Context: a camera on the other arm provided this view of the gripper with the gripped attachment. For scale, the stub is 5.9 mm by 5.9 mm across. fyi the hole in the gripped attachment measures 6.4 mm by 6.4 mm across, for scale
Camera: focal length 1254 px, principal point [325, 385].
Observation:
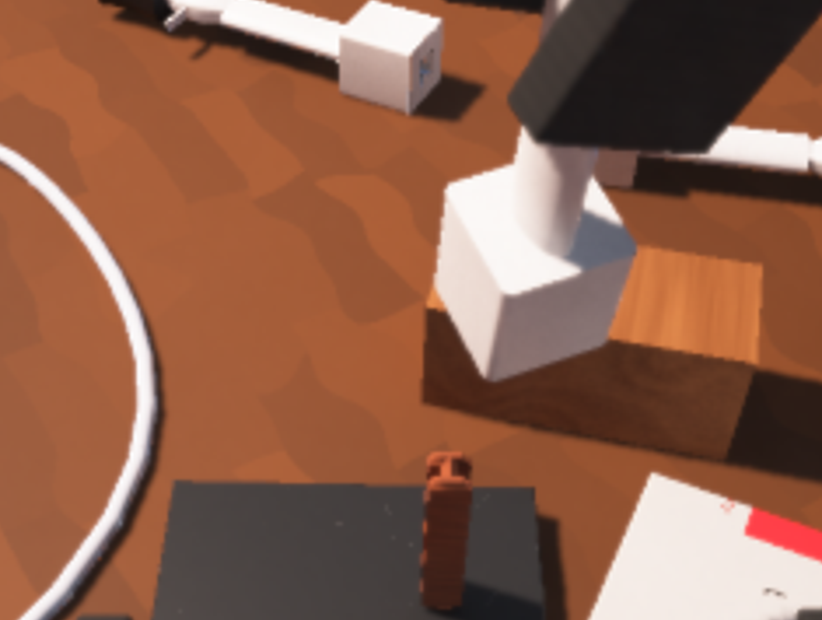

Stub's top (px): [450, 466]
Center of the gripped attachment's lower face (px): [519, 312]
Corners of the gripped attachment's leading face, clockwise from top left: [431, 281], [549, 244], [609, 344], [487, 385]
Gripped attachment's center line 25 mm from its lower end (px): [550, 177]
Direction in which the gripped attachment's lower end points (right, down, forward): [0.00, 0.53, 0.85]
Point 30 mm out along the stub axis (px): [463, 304]
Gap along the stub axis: 0.0235 m
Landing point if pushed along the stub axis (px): [503, 436]
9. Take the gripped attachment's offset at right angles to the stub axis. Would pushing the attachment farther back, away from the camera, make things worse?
Yes
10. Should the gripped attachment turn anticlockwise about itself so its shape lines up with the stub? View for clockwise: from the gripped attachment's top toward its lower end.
No
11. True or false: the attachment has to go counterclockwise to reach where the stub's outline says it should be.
False.
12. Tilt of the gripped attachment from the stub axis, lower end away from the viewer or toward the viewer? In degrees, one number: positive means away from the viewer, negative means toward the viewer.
+11
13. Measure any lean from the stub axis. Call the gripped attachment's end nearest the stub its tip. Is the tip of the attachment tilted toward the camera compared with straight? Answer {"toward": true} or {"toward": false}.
{"toward": false}
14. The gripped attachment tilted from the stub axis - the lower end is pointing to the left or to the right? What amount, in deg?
Left, 3°
